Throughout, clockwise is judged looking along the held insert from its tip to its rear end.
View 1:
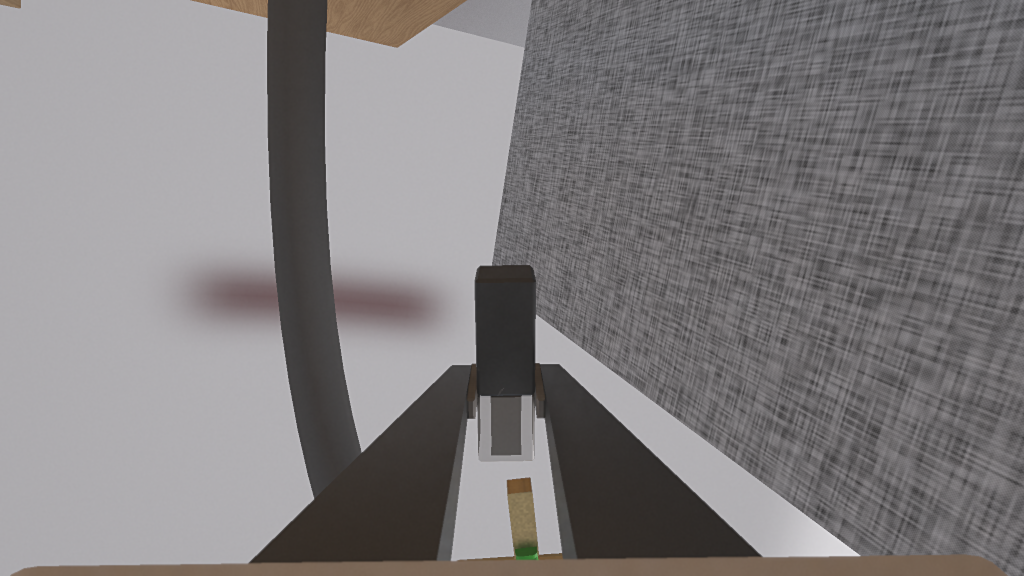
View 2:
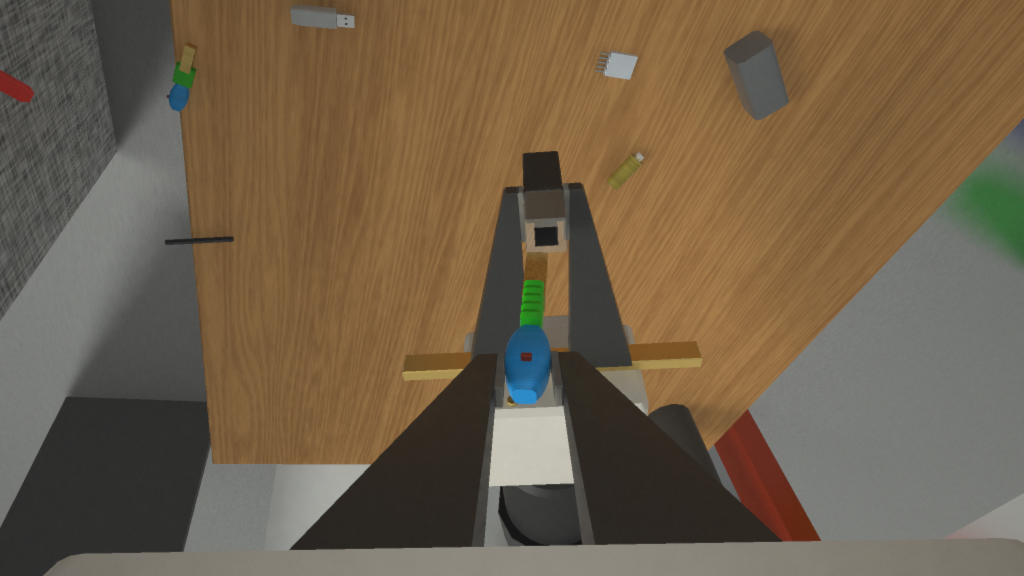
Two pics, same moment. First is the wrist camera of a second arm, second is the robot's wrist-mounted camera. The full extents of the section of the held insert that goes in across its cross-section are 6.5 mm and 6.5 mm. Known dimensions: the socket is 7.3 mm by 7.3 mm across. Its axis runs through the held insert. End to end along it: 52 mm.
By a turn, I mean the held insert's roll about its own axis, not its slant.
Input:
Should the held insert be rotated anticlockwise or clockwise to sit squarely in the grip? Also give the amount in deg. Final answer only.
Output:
Anticlockwise, 0.1°
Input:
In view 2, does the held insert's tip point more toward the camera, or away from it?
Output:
Away
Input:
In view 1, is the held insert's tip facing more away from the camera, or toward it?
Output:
Toward
